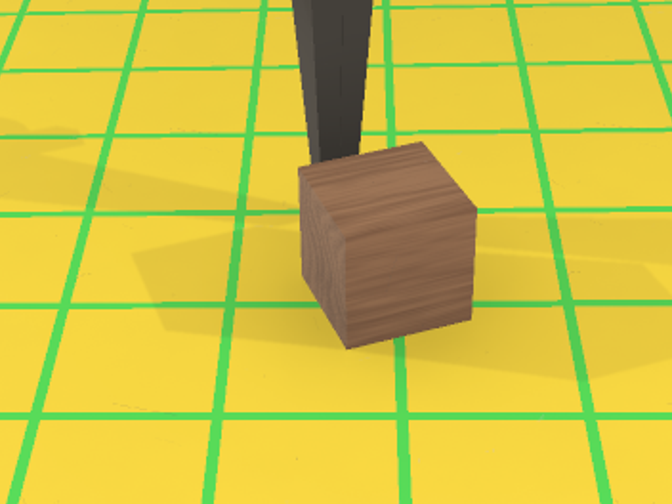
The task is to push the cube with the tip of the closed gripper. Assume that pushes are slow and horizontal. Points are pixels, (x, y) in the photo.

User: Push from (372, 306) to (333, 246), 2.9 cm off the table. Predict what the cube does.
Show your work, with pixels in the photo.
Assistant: In the photo, it goes mostly up.
The center of mass is at (385, 243). Projected to the push's height, it's at (385, 223).
The push's line passes left of the center of mass.
Pushing up, left of the center of mass, turns it clockwise.
Answer: It slides, and turns clockwise by about 25° (seen from above).
